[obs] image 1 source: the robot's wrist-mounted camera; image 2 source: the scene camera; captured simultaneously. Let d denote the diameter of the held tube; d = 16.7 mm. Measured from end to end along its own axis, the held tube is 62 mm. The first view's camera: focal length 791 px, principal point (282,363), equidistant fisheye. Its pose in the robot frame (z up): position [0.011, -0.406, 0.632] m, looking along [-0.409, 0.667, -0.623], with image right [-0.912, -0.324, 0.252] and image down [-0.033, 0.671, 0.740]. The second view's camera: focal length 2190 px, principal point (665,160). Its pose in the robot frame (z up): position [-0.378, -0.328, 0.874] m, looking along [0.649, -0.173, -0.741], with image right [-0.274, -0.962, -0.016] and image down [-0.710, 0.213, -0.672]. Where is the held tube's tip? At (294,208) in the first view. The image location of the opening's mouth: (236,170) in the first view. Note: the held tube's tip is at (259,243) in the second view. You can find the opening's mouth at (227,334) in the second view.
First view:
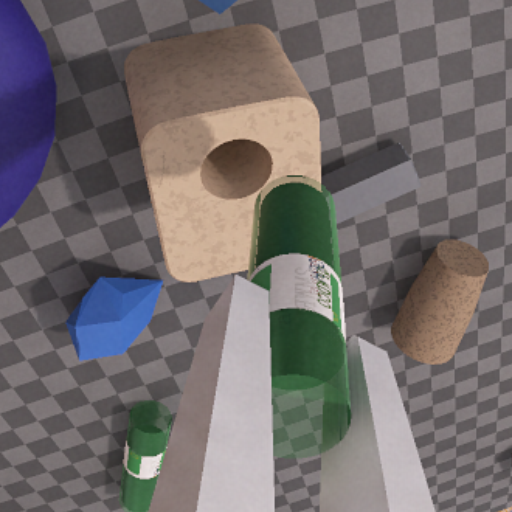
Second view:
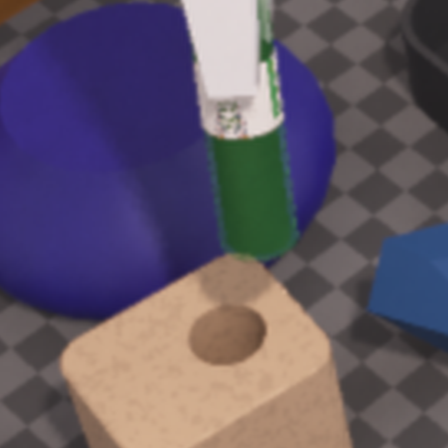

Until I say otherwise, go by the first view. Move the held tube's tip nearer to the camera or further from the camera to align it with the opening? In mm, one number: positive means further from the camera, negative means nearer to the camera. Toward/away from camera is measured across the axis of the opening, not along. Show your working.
The first view: leading end at (294,208), opening at (236,170)
The second view: leading end at (259,243), opening at (227,334)
Let g be the gap along the axis, d the offset away from the first view's camera, and s the offset to the right in the first view
s ≈ 8.7 mm
In the first view it looks 11.6 mm out along the axis: 0.6 g + 0.8 d - 0.03 s = 11.6
In the second view it looks 17.2 mm out along the axis: 0.63 g - 0.42 d - 0.65 s = 17.2
Solving: g = 30.8 mm, d = -8.3 mm
So: 8.3

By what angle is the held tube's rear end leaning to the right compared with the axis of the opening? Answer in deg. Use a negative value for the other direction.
-12

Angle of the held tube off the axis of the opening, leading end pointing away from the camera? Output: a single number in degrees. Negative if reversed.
14

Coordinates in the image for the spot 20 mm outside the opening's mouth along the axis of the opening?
(255,220)

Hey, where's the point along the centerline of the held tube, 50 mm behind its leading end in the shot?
(293,365)

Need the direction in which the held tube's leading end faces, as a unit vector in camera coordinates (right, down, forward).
[0.02, -0.64, 0.77]

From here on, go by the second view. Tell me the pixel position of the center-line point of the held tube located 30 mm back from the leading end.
(243,123)

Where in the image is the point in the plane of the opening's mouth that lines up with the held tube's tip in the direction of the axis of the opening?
(280,330)

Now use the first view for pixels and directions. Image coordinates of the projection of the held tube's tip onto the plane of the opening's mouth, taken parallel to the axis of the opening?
(260,130)

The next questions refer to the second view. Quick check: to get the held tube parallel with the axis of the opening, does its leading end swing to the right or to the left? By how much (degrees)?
Right, 5°

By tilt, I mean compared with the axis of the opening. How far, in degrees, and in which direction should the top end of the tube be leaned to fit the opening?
5° to the left

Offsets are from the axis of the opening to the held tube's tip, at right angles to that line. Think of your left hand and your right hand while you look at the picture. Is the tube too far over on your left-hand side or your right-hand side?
It's too far over on the right-hand side.

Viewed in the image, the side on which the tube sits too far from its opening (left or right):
Right
